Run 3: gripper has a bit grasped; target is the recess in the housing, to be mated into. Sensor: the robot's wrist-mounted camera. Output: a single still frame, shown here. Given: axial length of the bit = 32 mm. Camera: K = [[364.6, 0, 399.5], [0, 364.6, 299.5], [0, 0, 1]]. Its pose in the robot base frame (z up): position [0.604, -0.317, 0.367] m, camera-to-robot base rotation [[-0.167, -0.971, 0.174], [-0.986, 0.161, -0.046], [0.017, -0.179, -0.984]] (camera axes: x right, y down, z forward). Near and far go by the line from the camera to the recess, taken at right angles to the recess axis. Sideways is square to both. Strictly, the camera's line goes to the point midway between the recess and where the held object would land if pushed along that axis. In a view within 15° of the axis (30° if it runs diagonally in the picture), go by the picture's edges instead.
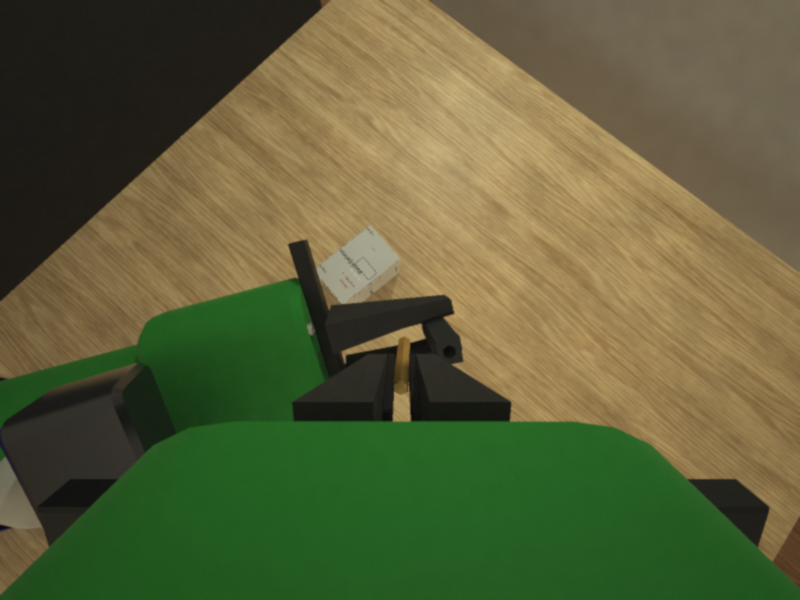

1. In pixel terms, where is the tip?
(404, 341)
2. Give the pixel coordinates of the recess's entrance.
(449, 352)
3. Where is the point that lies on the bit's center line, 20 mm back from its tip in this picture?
(402, 367)
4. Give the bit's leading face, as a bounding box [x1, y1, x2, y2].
[398, 336, 410, 347]
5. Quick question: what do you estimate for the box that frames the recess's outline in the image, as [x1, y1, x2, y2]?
[443, 345, 456, 358]
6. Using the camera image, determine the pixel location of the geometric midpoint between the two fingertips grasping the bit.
(401, 367)
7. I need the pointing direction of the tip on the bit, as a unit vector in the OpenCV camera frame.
[0.04, -0.24, 0.97]
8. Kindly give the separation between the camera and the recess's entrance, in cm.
12.5 cm
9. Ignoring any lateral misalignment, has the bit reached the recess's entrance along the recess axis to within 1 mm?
Yes
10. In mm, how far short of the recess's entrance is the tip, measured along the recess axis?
0.3 mm
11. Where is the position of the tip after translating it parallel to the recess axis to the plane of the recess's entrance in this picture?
(404, 341)
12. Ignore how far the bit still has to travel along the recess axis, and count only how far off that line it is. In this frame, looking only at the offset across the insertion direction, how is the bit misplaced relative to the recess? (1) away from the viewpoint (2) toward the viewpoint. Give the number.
2
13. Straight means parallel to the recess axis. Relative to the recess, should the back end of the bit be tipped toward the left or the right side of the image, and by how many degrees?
Toward the right side, 8 degrees
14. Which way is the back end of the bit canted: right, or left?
It's canted left.
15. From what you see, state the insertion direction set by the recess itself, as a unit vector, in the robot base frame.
[0.37, 0.00, -0.93]
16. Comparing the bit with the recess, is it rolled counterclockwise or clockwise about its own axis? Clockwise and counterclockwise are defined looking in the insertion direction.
Clockwise
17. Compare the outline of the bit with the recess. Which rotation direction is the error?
Clockwise
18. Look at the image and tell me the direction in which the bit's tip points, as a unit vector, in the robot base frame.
[0.40, -0.12, -0.91]
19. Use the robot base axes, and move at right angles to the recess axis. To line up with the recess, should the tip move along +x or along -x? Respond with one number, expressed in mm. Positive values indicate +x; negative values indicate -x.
-5.8
